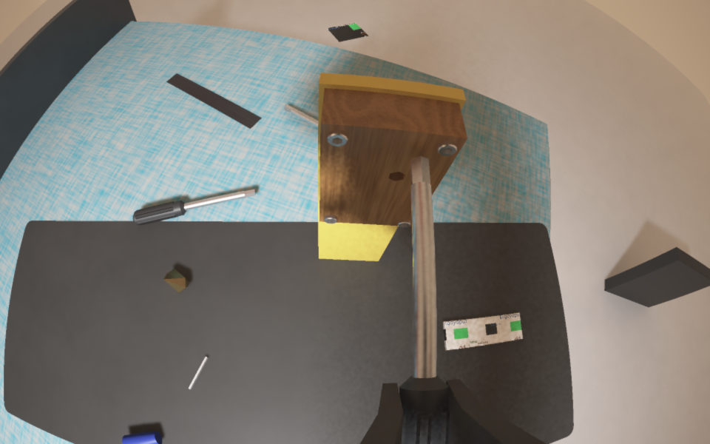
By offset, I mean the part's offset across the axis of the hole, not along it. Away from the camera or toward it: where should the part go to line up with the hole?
Away from it

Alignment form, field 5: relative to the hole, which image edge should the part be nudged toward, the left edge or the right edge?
Left edge

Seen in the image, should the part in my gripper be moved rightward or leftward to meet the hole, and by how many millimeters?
Leftward, 8.4 mm

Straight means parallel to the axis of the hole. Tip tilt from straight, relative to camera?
4° toward the camera.

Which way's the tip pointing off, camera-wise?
Toward the camera.
